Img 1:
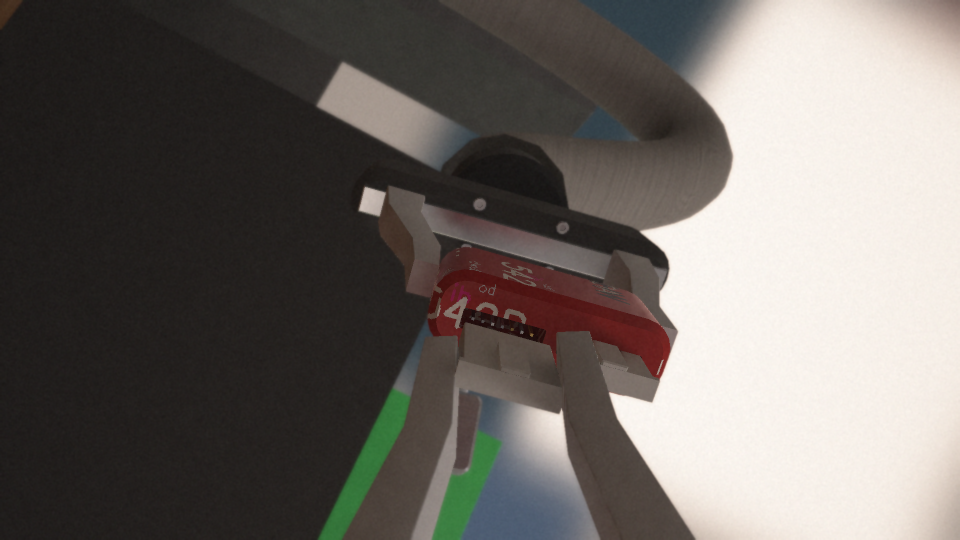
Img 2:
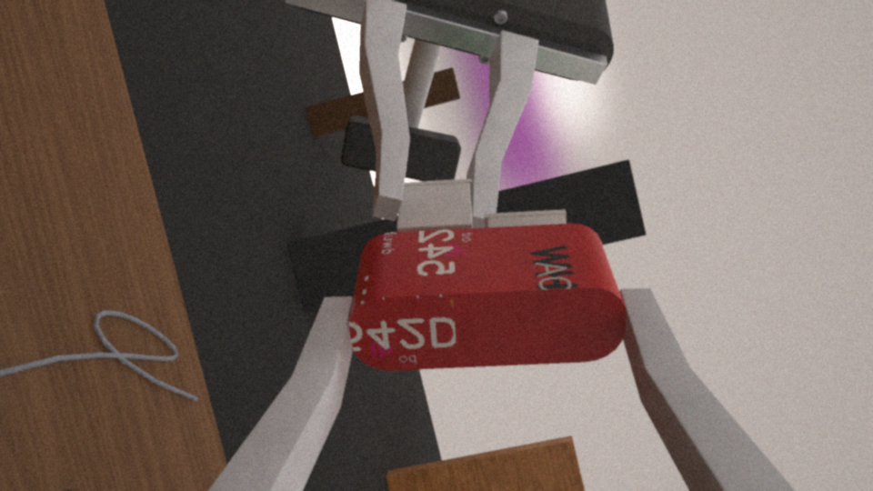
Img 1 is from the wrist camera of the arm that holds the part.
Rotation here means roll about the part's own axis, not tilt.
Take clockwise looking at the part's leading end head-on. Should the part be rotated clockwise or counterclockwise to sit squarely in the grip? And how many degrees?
19° clockwise

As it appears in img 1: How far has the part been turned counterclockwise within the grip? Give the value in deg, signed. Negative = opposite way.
-19

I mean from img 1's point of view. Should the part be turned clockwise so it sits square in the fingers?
no
